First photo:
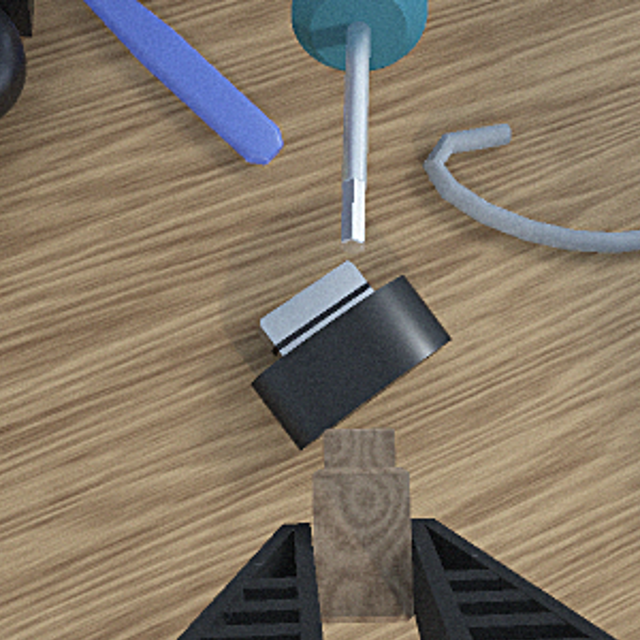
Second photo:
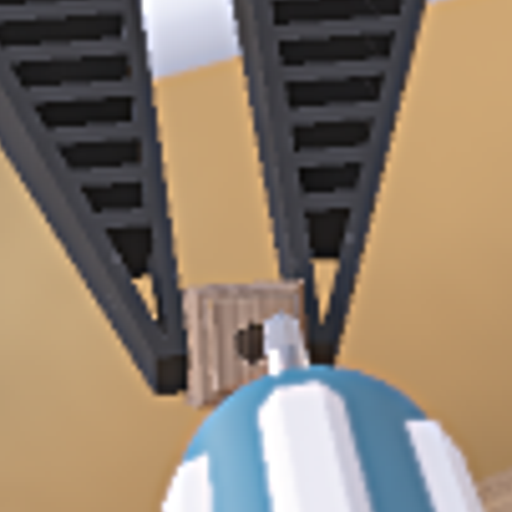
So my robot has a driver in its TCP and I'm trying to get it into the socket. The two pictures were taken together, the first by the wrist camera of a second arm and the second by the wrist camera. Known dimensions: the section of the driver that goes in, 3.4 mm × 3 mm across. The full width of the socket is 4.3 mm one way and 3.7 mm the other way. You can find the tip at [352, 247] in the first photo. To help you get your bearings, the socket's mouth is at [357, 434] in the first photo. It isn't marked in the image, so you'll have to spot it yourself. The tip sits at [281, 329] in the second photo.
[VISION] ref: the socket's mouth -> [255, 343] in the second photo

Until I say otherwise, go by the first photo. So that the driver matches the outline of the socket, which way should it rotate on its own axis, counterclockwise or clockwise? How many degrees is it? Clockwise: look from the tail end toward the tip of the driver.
Can't tell exactly from this view: probably between 29.0° clockwise and 6.0° counterclockwise. A closer look or another angle would help.
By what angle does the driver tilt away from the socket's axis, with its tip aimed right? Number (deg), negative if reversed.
-2.6
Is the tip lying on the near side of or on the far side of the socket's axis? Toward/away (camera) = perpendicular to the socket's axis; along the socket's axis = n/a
Near side
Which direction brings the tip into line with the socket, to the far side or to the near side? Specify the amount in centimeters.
Far side, 0.1 cm
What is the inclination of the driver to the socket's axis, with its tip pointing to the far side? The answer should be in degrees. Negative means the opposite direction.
-17.4
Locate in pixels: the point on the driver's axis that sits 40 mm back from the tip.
[358, 26]
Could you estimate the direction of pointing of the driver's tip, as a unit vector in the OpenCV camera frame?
[-0.05, 0.92, -0.39]
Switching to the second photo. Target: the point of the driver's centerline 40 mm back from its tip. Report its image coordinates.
[312, 488]
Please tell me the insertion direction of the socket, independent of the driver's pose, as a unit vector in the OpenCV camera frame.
[-0.07, -0.13, 0.99]
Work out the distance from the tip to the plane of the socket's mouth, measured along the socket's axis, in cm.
2.5 cm
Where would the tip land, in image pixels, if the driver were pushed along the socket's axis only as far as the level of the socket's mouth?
[255, 332]
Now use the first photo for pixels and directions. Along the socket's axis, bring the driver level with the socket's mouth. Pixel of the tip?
[357, 433]
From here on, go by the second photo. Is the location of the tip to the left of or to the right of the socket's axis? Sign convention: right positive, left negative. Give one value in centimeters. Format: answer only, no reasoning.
0.0
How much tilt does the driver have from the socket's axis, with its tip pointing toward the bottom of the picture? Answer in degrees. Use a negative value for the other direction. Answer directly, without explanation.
-17.4
